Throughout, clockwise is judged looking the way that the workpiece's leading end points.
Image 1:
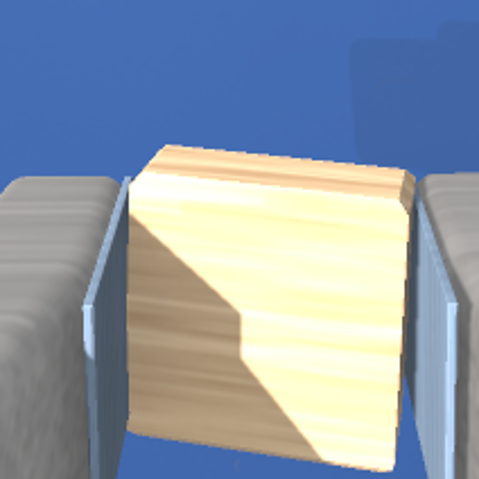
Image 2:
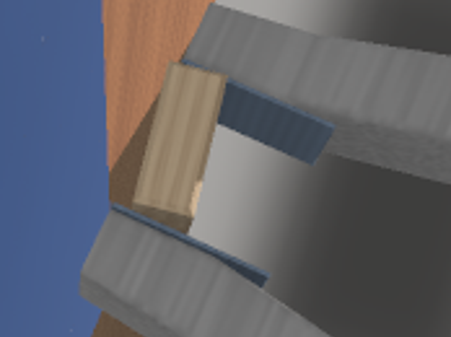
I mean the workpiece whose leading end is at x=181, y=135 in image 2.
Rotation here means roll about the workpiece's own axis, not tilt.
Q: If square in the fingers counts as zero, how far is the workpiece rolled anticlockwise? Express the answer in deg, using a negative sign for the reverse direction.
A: -10.9
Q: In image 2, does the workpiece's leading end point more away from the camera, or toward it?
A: Toward
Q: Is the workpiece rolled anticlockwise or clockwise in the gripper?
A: Clockwise
